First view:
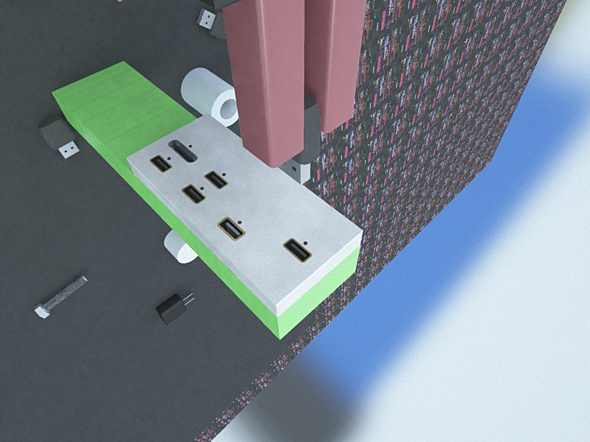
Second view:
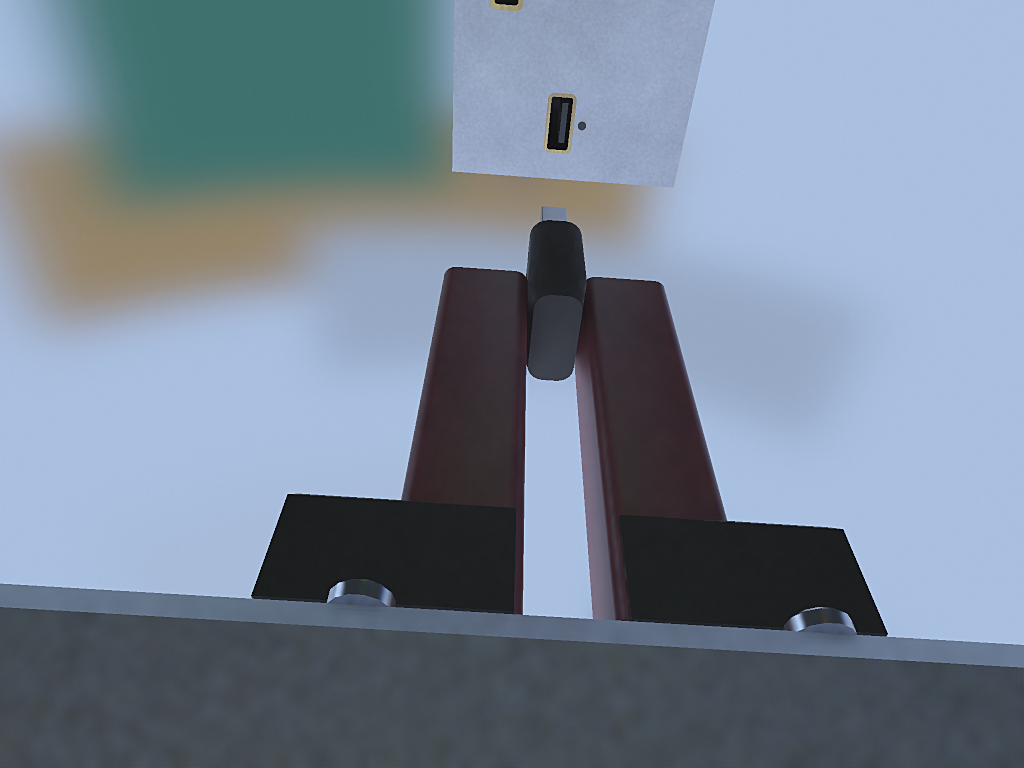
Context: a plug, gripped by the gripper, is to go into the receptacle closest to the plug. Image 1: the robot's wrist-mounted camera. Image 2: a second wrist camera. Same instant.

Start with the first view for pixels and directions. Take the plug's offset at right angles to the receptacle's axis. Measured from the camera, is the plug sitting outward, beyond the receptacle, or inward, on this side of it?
Inward
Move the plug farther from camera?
Yes
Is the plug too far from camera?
No
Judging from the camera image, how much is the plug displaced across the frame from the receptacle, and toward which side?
0.9 mm toward the left
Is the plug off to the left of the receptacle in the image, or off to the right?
It's off to the left.
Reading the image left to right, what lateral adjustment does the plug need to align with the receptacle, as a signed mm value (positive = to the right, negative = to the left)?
+0.9 mm
